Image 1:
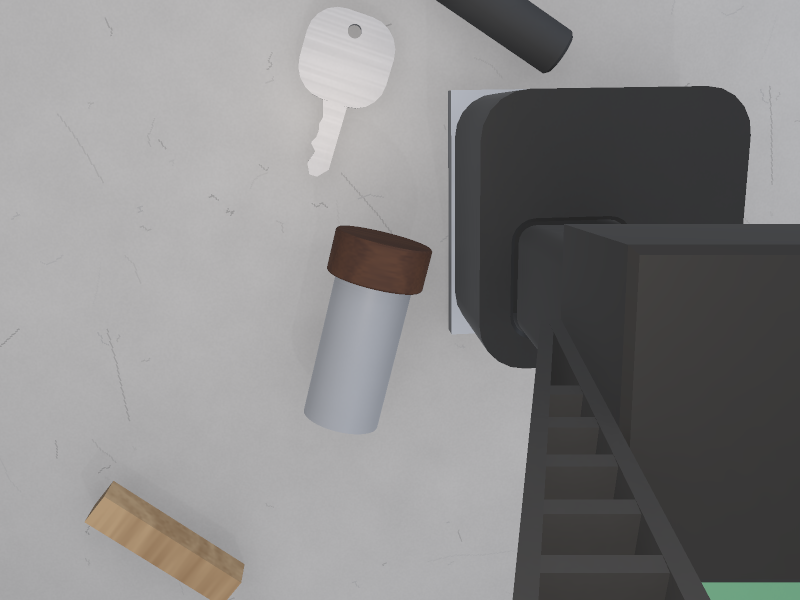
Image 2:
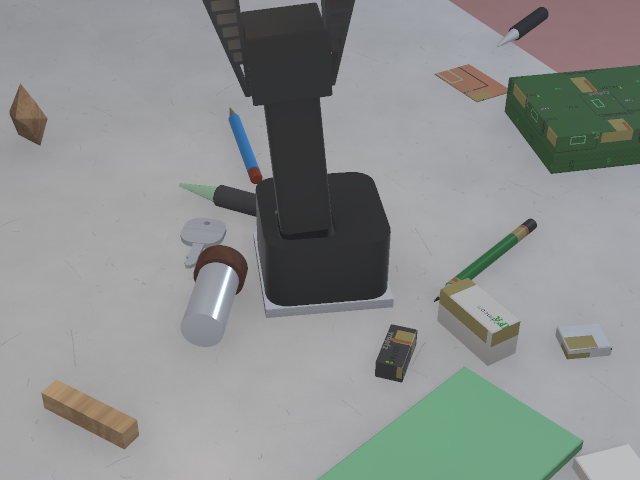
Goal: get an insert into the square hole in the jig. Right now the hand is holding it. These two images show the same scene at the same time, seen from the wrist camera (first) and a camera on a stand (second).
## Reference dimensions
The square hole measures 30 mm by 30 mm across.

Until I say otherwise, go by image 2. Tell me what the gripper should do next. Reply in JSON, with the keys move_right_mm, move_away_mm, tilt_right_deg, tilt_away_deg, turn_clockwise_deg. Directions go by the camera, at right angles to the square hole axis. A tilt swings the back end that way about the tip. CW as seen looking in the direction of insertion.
{"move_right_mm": 0.3, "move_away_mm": 0.0, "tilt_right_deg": 6, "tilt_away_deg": -3, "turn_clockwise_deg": -1}
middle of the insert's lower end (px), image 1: (572,280)
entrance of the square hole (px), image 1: (571,278)
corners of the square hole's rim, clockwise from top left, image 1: (515,222), (629,219), (624,331), (513,336)
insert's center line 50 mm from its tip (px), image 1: (629,315)
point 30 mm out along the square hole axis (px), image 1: (612,305)
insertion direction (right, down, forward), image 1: [-0.09, -0.23, 0.97]
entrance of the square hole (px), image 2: (305,221)
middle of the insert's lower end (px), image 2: (304,218)
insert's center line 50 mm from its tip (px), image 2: (295,137)
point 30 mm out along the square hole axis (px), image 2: (305,175)
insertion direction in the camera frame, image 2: [-0.01, 0.81, 0.59]
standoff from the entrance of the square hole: 2.2 mm
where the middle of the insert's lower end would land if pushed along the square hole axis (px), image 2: (304,221)
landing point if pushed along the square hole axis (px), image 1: (569,278)

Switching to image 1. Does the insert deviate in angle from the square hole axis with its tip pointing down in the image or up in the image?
down

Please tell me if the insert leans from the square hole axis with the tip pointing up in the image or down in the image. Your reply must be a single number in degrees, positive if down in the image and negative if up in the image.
4

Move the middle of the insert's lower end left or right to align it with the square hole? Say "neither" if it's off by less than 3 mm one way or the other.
neither

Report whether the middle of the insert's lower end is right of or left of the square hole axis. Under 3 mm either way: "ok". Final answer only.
ok
